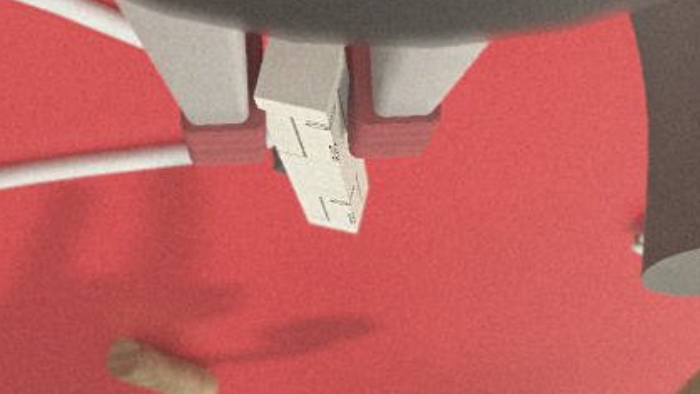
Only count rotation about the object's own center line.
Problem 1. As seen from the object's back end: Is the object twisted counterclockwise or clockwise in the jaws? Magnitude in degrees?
Clockwise, 17°
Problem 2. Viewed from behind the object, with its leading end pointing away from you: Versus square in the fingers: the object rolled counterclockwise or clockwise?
Clockwise
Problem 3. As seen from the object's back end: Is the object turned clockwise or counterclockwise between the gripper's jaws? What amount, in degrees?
Clockwise, 17°
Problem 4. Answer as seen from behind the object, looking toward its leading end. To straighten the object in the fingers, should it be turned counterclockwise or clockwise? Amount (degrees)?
Counterclockwise, 17°
